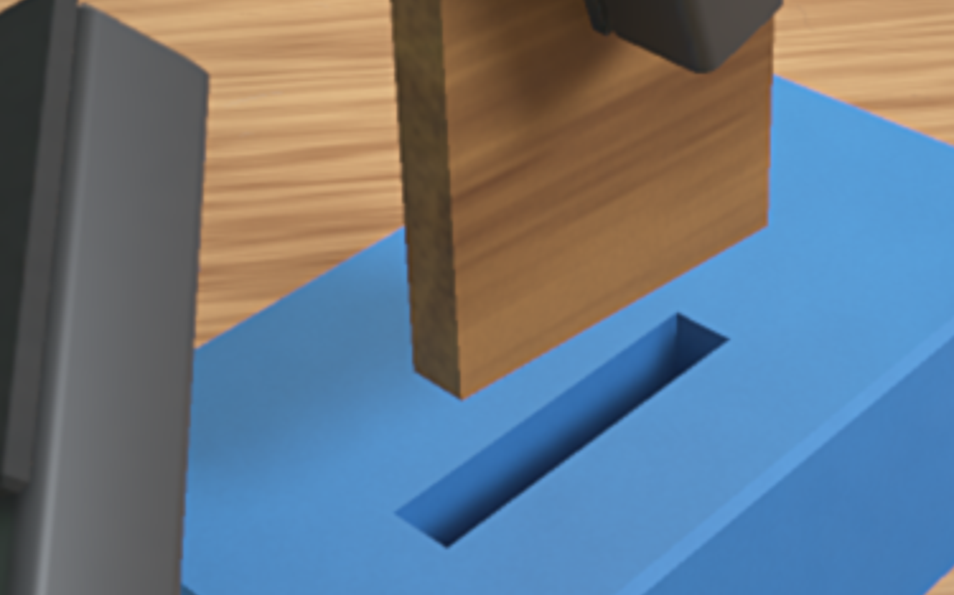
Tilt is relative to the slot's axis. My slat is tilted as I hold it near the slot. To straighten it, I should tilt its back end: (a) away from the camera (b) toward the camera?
b

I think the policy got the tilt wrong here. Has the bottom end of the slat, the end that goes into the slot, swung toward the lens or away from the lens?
toward

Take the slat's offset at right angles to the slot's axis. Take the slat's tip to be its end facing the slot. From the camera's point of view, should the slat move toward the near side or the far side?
Toward the near side.

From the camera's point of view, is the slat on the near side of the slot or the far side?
The far side.

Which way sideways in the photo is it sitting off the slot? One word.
right

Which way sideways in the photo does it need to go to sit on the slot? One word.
left

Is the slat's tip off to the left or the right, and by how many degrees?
The right, 2°

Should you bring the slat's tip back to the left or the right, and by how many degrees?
The left, 2°

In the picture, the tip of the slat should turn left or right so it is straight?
left

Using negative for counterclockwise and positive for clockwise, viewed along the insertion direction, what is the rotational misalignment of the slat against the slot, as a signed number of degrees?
+4°
